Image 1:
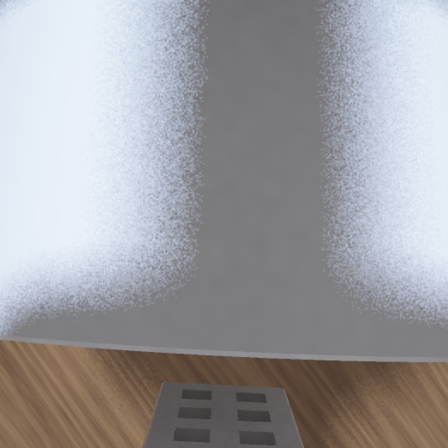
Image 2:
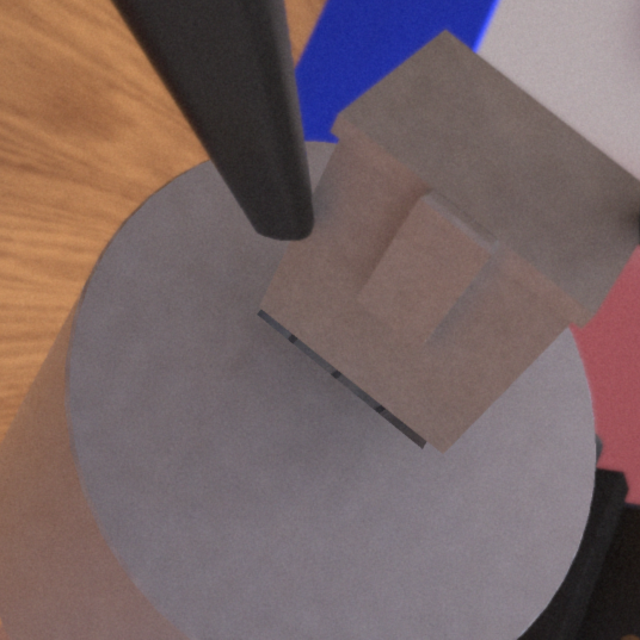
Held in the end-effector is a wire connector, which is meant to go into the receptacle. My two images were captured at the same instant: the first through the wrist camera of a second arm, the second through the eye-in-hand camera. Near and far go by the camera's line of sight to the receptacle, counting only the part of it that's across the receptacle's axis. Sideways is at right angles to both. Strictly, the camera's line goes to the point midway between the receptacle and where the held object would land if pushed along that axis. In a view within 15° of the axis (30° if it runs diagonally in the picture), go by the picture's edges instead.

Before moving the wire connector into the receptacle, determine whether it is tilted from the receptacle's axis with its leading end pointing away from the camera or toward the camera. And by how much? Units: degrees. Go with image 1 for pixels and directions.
toward, 9°
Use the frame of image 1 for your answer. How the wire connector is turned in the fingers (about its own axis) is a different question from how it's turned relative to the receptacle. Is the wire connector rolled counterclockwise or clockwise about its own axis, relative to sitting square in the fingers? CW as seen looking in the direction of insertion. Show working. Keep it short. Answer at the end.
Across its leading end, its midline runs from (152, 410) to (295, 417)
Square in the fingers, that would run from (163, 400) to (291, 429)
So it's rolled about 27° clockwise
Final answer: clockwise
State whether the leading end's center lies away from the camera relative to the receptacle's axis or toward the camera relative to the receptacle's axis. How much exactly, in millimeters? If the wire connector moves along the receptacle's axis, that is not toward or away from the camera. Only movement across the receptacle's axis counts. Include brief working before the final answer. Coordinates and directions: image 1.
Image 1: leading end at (224, 414), receptacle at (187, 329)
Image 2: leading end at (393, 330), receptacle at (377, 331)
Let g be the gap along the axis, d the offset away from image 1's camera, and s the offset to the right in image 1
s ≈ 4.3 mm
In image 1 it looks 8.1 mm out along the axis: 1.0 g - 0.05 d = 8.1
In image 2 it looks 0.9 mm across the axis (down is positive): -0.99 d + 0.12 s = 0.9
Solving: g = 8.1 mm, d = -0.4 mm
Final answer: toward, 0.4 mm
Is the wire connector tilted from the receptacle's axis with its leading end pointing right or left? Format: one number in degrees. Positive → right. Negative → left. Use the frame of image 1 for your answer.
0
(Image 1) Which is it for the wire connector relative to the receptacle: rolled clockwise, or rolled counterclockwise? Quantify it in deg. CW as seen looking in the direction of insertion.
clockwise, 5°
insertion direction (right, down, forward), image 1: [0.05, -0.97, 0.24]
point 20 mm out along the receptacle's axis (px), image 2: (476, 247)
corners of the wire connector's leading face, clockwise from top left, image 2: (258, 308), (350, 221), (513, 350), (441, 455)
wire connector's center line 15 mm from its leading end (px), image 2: (454, 243)
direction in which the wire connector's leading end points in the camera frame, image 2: [-0.43, 0.58, 0.69]
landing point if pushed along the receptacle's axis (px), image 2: (356, 360)
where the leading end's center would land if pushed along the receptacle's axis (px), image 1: (229, 331)
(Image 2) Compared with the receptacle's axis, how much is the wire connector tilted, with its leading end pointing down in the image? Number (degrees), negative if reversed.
9
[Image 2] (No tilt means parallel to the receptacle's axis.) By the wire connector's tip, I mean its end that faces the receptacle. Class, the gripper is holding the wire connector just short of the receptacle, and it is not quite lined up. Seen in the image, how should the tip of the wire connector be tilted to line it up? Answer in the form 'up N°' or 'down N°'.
up 9°
